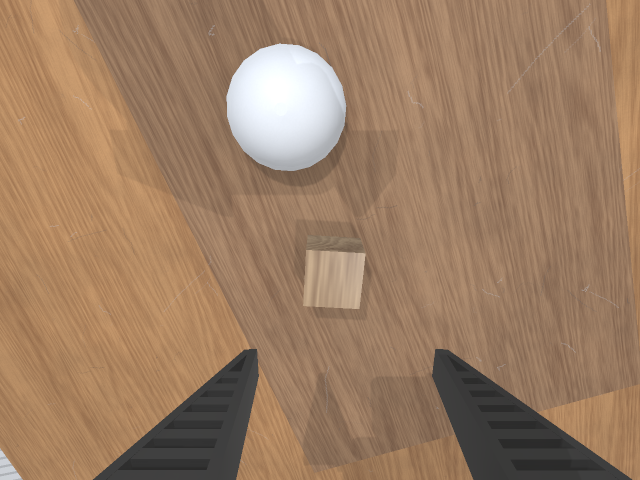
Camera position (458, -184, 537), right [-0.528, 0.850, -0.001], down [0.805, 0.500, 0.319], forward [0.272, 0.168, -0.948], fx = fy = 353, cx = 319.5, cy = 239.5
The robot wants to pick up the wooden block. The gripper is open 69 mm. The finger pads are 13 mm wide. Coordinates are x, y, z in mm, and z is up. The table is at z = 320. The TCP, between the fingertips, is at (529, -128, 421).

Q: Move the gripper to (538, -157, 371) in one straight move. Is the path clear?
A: Yes.

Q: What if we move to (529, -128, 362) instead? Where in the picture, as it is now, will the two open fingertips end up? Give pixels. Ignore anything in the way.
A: (276, 292) and (400, 292)
